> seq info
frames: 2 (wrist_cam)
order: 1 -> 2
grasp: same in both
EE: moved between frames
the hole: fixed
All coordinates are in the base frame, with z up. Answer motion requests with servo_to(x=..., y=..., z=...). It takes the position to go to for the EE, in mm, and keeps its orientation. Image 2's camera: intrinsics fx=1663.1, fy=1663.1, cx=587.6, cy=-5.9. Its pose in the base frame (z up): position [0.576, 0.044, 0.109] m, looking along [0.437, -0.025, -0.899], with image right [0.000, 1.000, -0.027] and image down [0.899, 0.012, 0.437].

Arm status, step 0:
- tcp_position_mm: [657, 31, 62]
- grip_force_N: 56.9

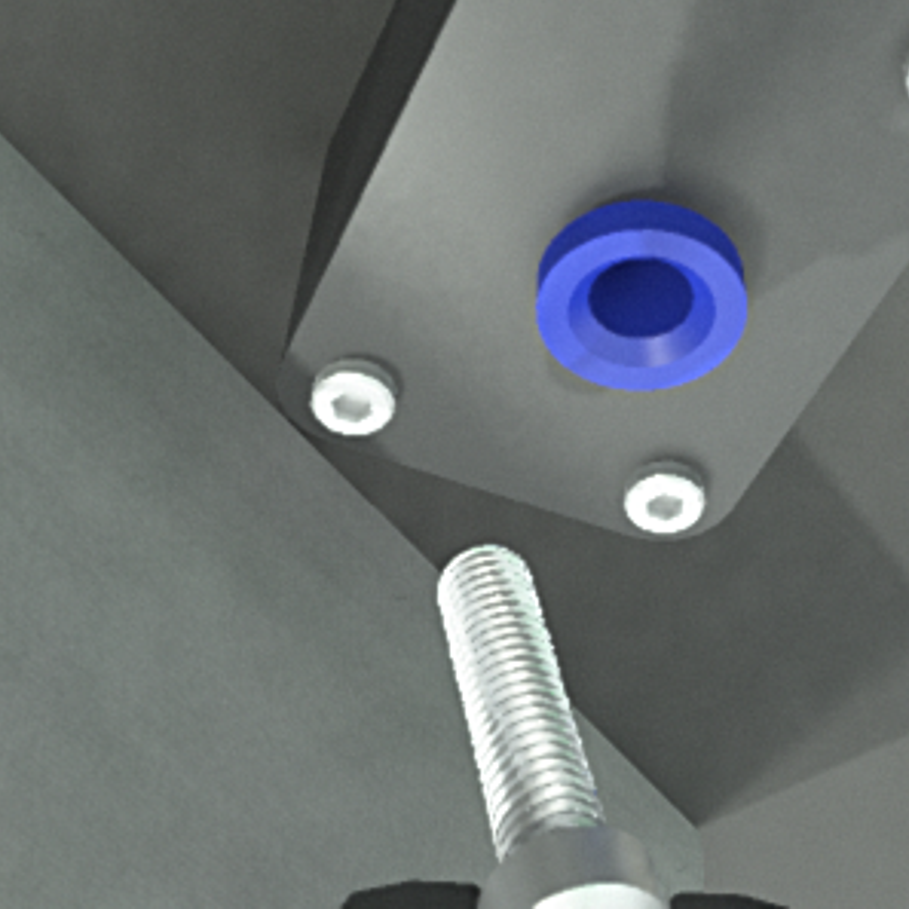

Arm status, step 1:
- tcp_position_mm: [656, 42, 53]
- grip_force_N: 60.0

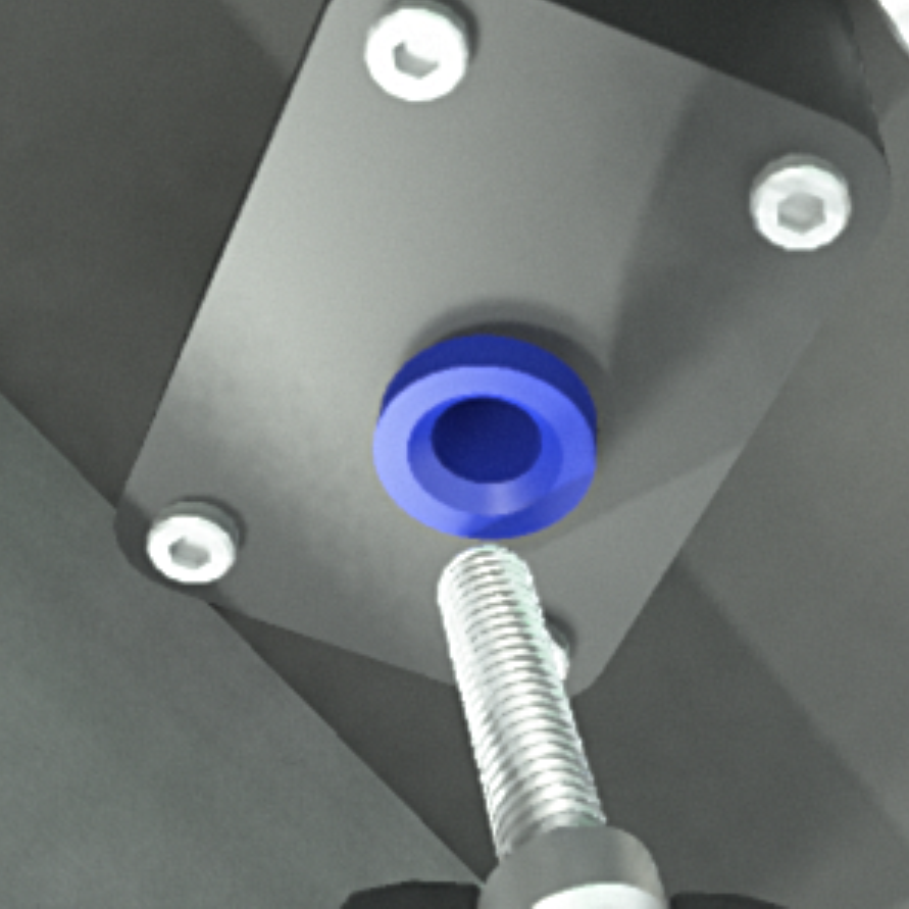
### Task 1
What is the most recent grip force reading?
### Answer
60.0 N
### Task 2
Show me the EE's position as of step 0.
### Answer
[657, 31, 62]
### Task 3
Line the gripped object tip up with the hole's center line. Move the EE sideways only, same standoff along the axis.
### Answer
servo_to(x=646, y=42, z=53)
